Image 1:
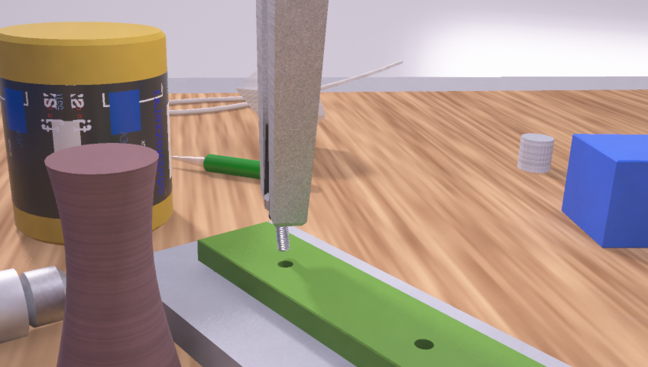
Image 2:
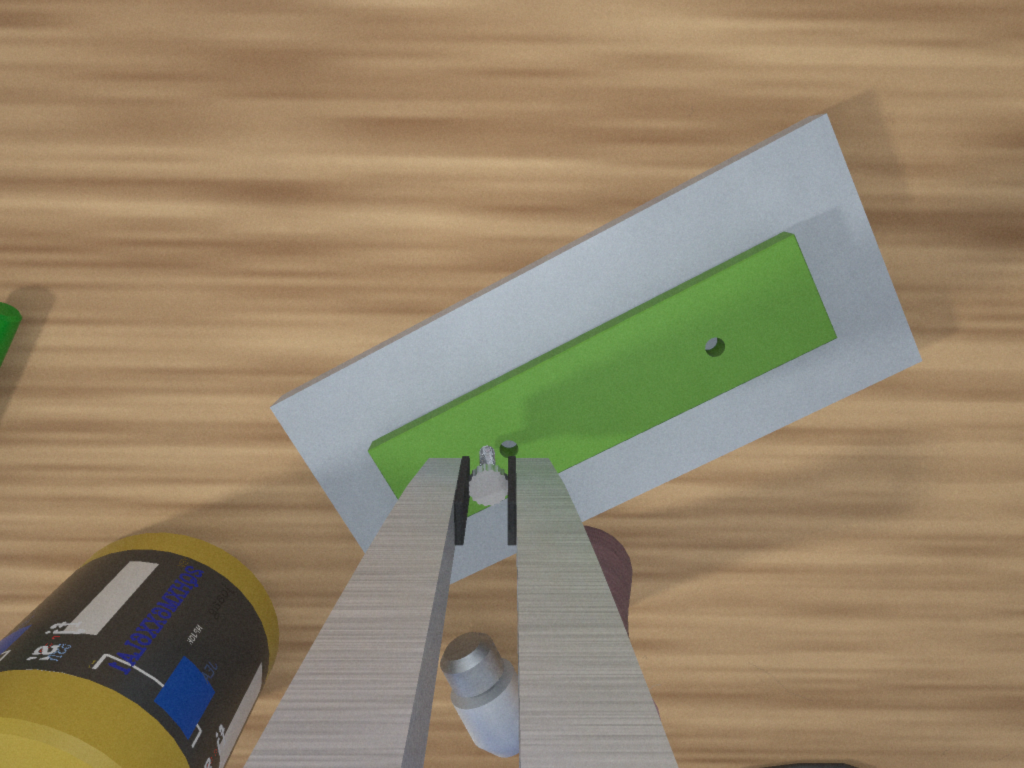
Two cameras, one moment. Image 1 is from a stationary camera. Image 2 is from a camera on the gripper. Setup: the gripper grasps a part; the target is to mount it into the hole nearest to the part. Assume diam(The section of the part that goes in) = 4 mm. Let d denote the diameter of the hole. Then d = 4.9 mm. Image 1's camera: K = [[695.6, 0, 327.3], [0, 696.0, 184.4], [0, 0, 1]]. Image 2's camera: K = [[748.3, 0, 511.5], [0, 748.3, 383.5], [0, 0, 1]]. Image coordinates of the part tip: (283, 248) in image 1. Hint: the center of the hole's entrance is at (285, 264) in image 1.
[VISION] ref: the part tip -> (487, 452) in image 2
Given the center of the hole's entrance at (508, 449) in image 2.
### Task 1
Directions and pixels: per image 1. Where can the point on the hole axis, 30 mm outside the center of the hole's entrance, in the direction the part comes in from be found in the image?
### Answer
(286, 171)

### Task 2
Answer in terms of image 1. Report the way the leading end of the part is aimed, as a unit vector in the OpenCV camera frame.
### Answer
[0.05, 0.92, 0.39]

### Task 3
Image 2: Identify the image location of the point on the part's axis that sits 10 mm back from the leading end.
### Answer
(487, 471)

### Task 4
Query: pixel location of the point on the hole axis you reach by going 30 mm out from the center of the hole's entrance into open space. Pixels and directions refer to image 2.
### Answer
(508, 499)

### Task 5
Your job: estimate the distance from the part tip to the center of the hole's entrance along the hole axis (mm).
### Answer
3

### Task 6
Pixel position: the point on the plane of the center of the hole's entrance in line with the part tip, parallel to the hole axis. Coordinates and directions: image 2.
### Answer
(487, 448)

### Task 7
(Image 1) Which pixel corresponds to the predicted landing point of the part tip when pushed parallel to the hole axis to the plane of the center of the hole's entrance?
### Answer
(283, 256)

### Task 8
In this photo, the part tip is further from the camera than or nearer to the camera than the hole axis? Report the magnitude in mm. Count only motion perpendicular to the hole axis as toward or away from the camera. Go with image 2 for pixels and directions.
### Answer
0 mm

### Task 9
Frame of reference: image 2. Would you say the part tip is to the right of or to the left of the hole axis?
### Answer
left

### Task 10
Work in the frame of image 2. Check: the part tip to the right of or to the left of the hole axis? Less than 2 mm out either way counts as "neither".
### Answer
left

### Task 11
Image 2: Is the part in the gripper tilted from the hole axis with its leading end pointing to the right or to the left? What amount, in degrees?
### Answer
3 degrees left

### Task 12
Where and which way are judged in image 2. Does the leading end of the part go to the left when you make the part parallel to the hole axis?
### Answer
no

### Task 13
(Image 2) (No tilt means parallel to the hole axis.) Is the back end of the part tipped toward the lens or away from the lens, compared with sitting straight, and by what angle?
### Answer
Away from the lens, 5°

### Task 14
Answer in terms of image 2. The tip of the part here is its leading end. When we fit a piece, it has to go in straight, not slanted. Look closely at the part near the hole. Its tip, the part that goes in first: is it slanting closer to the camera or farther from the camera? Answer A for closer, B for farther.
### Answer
A
